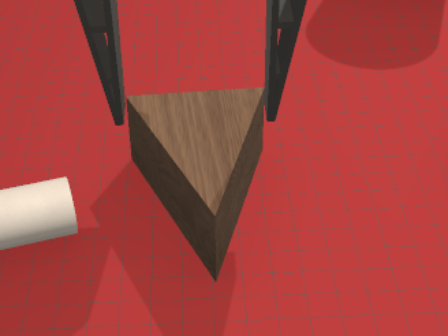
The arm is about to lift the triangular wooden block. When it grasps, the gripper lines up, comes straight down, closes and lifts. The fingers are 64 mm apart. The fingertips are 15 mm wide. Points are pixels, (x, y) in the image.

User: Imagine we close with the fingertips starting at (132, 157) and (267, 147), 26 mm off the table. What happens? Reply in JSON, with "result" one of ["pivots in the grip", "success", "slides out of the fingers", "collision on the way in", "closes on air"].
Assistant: {"result": "success"}
